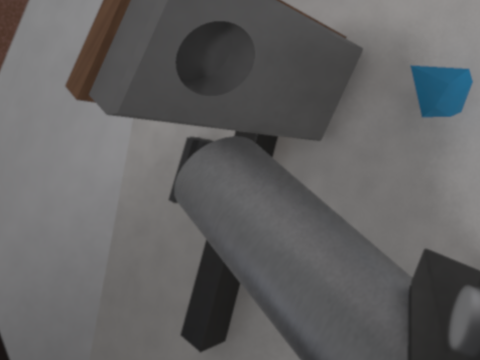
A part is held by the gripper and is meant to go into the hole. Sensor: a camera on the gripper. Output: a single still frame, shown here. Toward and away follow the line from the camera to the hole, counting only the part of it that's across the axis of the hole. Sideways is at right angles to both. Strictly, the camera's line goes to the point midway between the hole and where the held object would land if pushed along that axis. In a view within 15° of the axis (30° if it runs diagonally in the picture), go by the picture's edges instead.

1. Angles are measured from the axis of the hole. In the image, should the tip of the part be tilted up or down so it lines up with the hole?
down
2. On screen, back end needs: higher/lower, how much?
Higher, 2°
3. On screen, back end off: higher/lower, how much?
Lower, 2°
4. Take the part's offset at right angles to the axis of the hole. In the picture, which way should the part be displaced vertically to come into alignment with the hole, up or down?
Up
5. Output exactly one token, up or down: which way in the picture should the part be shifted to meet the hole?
up
